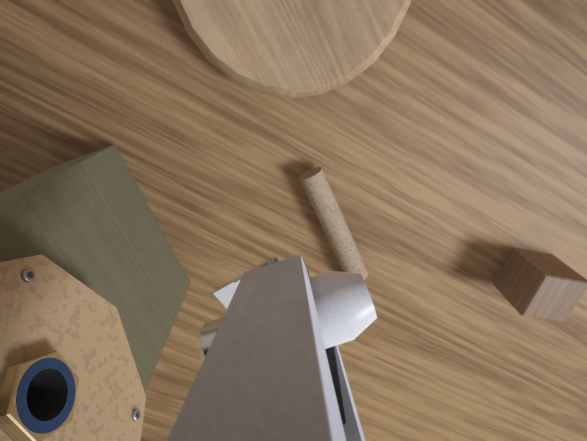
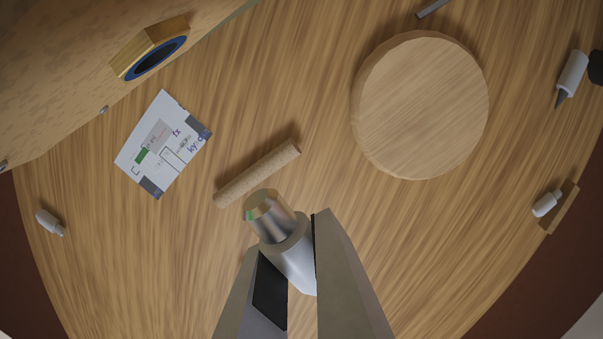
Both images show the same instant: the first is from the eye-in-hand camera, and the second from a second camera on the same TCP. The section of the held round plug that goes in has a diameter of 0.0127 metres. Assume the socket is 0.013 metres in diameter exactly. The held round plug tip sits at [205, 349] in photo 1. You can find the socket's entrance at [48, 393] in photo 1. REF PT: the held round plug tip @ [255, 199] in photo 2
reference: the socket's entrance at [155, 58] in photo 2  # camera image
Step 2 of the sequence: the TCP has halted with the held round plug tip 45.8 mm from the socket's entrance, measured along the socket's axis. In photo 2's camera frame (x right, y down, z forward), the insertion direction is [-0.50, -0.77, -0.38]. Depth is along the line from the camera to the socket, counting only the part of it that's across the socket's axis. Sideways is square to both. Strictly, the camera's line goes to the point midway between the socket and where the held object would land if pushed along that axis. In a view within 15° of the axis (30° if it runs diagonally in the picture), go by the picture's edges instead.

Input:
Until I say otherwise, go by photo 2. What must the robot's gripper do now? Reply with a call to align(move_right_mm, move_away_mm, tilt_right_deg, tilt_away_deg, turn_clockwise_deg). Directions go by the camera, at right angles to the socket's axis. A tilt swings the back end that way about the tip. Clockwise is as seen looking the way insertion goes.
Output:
align(-0.1, 0.0, -2, -3, 0)
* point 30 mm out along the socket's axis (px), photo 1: [149, 365]
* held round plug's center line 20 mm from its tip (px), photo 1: [279, 324]
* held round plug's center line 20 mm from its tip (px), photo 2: [292, 244]
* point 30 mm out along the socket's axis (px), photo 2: [221, 153]
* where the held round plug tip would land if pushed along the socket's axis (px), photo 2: [155, 58]
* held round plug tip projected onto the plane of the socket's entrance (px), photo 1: [48, 393]
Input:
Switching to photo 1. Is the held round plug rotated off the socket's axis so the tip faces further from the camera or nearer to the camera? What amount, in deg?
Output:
3 degrees nearer
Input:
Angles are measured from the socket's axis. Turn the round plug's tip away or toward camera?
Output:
away
